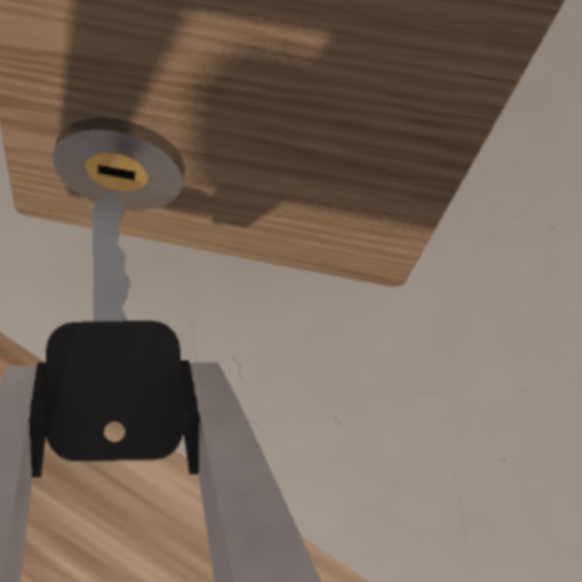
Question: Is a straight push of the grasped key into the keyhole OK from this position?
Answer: No. Swing the grasped key's rear end 15° left and 11° closer to the camera, pivoting on its tip. Then guide it straight in.

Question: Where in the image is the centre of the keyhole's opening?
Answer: [116, 172]

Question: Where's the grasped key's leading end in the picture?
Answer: [110, 195]

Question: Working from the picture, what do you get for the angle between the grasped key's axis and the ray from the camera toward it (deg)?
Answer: 69°

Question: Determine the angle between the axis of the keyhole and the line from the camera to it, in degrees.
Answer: 56°

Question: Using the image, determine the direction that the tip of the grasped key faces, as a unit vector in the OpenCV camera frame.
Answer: [-0.02, -0.93, 0.36]

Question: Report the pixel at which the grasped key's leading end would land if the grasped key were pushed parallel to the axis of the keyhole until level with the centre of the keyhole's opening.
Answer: [116, 171]
